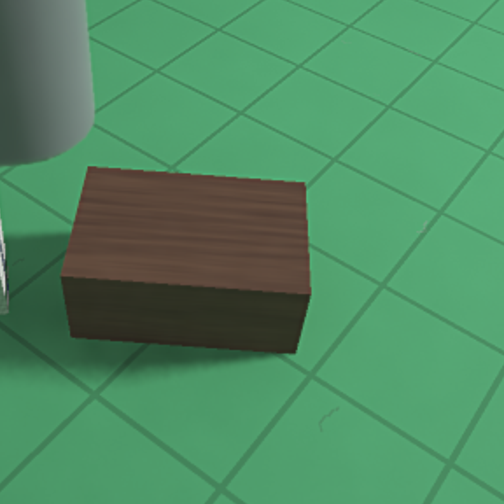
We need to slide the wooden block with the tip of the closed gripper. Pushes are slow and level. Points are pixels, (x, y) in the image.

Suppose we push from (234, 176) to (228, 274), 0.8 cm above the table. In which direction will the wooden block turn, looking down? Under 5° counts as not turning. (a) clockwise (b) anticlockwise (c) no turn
a
